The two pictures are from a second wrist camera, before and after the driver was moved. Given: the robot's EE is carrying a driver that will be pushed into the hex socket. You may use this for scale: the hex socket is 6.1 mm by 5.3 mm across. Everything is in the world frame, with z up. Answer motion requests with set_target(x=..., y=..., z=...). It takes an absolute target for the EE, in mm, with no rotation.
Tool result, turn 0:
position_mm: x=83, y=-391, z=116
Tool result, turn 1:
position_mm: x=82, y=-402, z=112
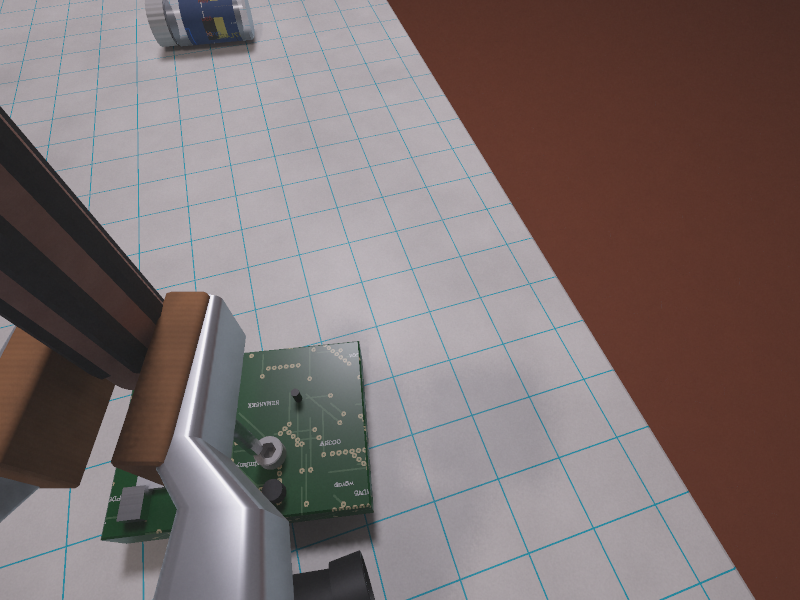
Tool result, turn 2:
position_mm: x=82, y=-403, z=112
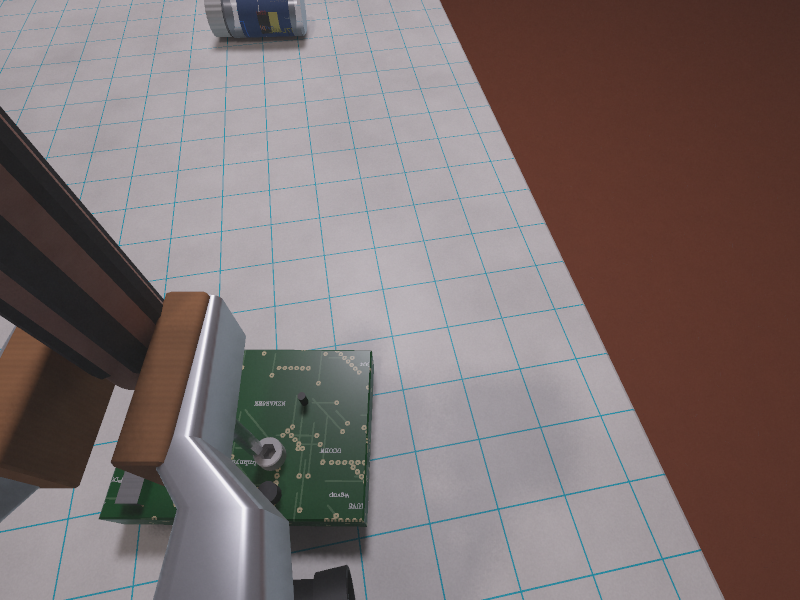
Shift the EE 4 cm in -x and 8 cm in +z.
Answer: set_target(x=42, y=-403, z=192)

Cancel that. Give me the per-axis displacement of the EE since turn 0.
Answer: x=-1, y=-12, z=-4

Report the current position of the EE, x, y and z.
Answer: x=82, y=-403, z=112
